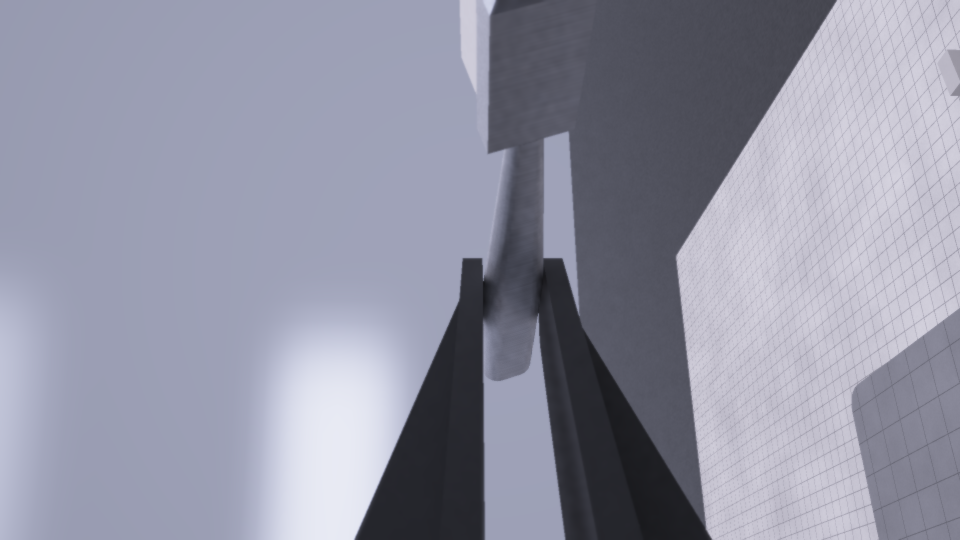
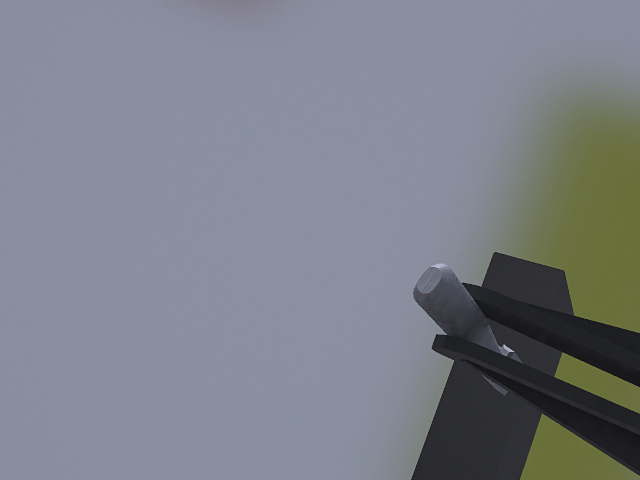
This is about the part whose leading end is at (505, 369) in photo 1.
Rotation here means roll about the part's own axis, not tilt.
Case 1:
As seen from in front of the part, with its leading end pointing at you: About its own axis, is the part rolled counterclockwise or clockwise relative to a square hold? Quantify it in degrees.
Clockwise, 18°
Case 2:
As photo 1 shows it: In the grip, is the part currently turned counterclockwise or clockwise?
Counterclockwise
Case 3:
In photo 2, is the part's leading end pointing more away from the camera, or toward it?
Toward
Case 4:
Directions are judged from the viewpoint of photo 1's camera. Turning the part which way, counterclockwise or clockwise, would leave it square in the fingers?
Clockwise
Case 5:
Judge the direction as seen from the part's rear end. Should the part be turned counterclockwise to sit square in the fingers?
No
